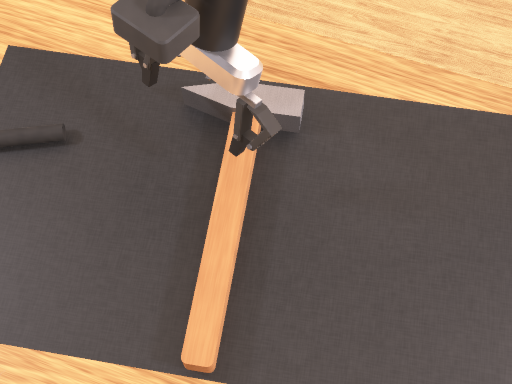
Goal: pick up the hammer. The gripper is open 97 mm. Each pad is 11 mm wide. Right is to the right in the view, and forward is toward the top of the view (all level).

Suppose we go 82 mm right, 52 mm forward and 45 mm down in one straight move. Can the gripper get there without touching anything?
Yes
